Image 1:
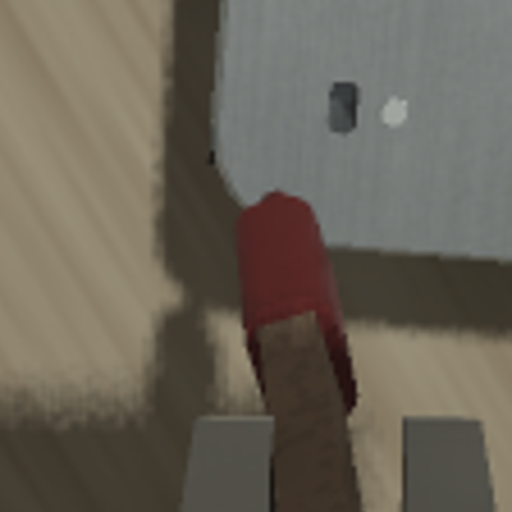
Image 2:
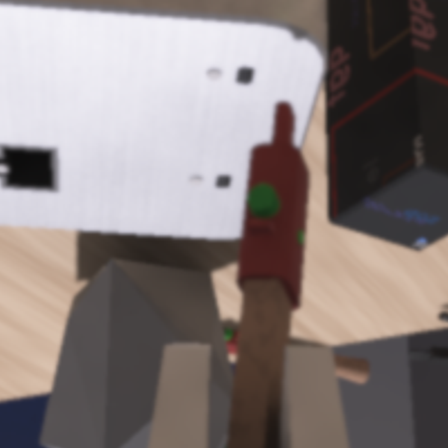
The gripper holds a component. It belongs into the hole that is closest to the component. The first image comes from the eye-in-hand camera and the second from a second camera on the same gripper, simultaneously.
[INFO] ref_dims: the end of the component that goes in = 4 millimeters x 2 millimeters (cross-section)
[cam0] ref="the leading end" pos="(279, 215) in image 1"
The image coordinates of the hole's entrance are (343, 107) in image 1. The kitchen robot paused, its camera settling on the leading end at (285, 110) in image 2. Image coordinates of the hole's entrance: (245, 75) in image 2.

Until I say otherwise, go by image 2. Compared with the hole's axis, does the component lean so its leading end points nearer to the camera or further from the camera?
further
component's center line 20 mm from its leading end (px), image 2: (271, 265)
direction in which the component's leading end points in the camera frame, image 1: [-0.09, -0.22, 0.97]
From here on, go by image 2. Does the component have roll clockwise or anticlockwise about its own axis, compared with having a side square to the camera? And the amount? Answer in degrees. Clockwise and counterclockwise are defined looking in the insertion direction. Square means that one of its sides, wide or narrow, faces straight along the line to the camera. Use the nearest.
Can't tell exactly from this view: somewhere between 11 deg clockwise and 20 deg anticlockwise. A closer look or another angle would help.
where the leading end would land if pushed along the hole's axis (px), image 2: (285, 52)
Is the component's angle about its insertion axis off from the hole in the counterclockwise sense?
Yes.
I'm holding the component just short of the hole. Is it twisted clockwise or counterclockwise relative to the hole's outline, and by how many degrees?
Counterclockwise, 21 degrees.
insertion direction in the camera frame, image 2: [0.02, -0.81, 0.59]
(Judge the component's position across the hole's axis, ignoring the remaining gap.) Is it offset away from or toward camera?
Toward
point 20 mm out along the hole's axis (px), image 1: (345, 202)
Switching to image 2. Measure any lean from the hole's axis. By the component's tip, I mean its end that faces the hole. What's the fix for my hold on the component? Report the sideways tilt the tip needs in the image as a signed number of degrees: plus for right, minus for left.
-5°
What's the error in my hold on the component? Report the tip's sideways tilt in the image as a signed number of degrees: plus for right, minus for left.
5°
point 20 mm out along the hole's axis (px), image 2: (242, 221)
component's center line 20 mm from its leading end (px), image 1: (297, 341)
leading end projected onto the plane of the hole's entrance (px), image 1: (281, 175)
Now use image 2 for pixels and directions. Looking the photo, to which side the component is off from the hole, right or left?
Right
